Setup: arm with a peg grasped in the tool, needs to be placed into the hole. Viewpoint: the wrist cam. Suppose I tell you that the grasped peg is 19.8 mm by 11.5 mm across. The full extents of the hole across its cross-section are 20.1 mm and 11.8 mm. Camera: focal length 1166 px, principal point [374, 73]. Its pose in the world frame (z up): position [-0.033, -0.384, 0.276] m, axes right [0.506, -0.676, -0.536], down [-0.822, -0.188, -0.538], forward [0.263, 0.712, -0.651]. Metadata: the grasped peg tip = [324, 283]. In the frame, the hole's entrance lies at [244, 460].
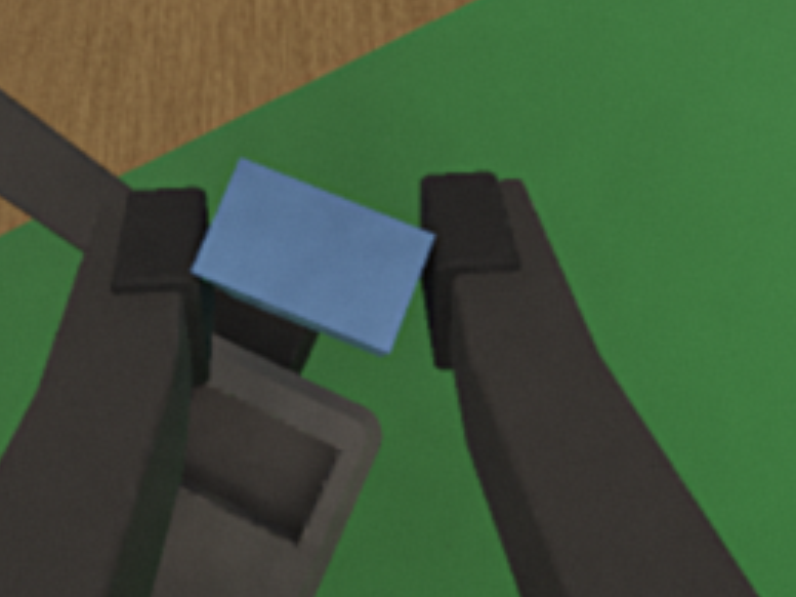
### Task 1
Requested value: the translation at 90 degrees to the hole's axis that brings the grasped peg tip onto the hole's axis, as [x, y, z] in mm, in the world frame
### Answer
[-23.0, -1.9, -1.7]
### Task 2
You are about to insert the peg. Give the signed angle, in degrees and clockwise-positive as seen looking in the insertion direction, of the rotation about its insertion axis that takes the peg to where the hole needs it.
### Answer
+3°
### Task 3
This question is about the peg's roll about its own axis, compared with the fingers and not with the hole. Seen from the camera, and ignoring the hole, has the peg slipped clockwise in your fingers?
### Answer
Yes
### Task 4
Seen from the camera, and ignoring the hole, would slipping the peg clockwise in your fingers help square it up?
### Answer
No
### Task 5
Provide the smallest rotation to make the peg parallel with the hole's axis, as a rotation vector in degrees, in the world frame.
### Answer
[0, 2, 2]
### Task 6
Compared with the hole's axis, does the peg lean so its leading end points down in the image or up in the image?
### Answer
up
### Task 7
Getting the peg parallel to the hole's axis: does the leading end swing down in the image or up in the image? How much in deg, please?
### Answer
down, 2°
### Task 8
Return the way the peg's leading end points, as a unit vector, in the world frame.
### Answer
[0.04, 0.65, -0.75]
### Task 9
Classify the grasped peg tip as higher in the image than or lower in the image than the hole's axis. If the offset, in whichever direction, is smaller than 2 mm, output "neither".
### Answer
higher
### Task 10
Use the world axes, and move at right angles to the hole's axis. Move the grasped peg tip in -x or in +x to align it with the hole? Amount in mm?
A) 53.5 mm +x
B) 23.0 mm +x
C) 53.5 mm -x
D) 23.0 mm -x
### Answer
D
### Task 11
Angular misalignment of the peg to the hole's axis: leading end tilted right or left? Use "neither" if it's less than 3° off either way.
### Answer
neither
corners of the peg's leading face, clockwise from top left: [270, 211], [414, 269], [380, 357], [234, 297]
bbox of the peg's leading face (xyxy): [234, 211, 414, 357]
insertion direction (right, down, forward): [-0.04, 0.28, 0.96]
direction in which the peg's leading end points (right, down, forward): [-0.02, 0.25, 0.97]
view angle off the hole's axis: 4°
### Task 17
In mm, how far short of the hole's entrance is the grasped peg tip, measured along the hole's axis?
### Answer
Hard to tell when looking along the axis: probably 0 to 3 mm. A side view would settle it.
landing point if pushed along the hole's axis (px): [324, 283]
